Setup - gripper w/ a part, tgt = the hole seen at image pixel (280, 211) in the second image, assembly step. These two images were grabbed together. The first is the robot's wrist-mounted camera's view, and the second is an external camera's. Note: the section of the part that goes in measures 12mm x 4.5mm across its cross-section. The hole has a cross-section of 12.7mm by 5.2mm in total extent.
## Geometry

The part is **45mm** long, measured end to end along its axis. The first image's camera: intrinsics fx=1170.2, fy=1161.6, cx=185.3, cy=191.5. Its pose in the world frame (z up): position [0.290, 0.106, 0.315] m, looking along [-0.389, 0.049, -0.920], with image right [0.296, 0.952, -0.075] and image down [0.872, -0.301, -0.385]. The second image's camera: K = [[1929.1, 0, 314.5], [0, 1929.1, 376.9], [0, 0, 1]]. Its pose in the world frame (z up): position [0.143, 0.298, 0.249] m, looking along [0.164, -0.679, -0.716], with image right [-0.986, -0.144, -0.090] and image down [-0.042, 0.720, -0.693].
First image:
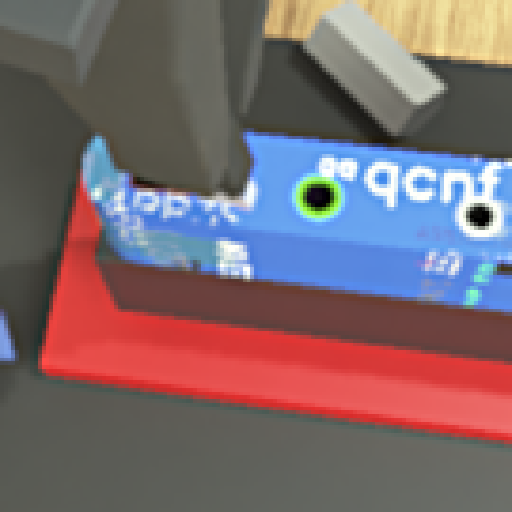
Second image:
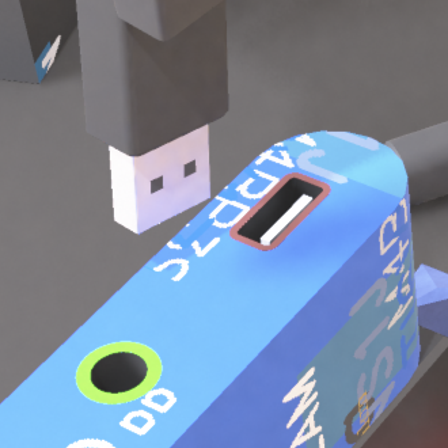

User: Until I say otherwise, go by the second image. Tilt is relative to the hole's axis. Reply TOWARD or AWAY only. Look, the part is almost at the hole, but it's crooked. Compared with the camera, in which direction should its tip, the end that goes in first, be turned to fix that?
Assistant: AWAY
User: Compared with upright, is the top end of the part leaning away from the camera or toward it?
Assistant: away
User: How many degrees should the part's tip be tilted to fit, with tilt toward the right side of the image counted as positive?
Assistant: 6°
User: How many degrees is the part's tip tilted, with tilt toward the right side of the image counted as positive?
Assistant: -6°
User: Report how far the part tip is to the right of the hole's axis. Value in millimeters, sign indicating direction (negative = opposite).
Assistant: -14.5
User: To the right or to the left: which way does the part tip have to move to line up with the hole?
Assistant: right
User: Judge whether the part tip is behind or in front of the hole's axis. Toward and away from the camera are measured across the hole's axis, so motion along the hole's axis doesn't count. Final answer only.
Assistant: in front
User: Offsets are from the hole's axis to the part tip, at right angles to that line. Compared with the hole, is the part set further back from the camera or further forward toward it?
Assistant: Further forward
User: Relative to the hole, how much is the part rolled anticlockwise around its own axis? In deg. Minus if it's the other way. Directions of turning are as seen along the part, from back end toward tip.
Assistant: -10
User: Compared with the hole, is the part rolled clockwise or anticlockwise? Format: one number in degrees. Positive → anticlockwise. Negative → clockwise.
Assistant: -10
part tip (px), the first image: (226,194)
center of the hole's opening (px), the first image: (163,178)
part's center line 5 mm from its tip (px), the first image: (221,185)
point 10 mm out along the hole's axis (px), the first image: (158,159)
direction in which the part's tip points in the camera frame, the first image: [0.25, 0.39, 0.89]
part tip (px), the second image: (163,209)
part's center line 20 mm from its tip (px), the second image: (155,63)
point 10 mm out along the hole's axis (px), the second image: (272,150)
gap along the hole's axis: 9.3 mm
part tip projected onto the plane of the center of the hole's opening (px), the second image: (173,265)
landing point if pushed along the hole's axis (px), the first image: (228,211)
